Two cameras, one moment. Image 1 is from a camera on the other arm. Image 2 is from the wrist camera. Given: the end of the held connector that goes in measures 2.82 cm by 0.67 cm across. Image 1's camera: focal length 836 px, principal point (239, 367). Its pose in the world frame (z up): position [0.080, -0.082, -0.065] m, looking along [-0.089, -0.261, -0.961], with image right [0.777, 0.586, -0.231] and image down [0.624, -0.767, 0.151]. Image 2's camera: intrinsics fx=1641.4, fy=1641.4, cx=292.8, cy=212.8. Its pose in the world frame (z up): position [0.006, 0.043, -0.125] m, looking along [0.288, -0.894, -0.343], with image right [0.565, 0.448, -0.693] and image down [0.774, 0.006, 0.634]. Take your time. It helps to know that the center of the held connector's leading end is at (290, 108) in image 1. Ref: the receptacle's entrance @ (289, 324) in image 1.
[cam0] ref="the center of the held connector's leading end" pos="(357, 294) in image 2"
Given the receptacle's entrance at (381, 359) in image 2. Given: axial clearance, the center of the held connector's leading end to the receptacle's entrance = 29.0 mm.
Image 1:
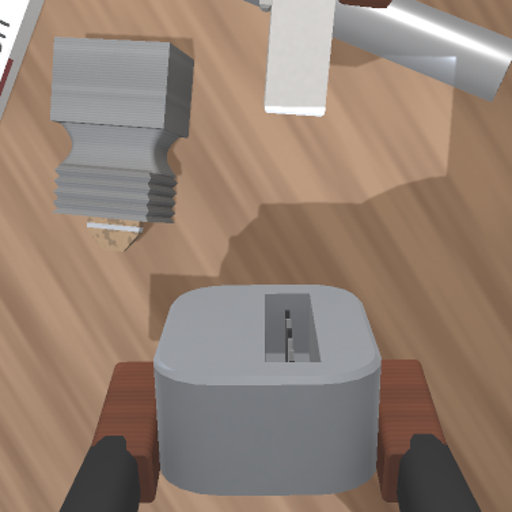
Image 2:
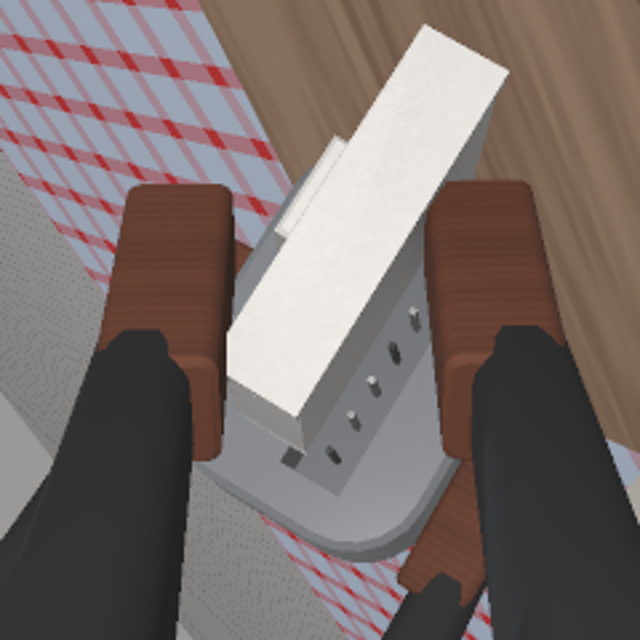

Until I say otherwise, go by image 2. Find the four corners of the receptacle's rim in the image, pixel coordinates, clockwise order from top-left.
(422, 227), (480, 259), (338, 497), (279, 461)
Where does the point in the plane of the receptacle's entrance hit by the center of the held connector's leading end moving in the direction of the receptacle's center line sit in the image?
(380, 360)
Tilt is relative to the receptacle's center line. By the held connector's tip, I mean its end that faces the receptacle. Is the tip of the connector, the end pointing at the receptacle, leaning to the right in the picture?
No
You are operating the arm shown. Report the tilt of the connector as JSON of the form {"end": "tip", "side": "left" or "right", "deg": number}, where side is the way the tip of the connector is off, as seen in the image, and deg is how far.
{"end": "tip", "side": "left", "deg": 5}
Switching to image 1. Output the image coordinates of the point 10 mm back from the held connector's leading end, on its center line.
(297, 23)
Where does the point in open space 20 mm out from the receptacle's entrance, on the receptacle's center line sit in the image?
(290, 179)
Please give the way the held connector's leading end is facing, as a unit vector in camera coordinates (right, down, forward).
[-0.06, 0.94, 0.34]
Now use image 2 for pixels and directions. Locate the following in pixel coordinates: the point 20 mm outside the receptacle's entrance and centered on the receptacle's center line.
(366, 316)
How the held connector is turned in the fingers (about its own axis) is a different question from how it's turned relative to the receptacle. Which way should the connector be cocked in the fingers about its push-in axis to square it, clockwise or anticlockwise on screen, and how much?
anticlockwise, 32°
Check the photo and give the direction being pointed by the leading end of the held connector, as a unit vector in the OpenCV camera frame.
[0.02, 0.28, 0.96]
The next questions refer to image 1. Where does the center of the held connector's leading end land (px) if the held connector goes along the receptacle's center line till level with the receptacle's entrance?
(289, 324)
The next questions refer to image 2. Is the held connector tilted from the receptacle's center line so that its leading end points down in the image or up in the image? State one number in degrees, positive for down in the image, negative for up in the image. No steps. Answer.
0
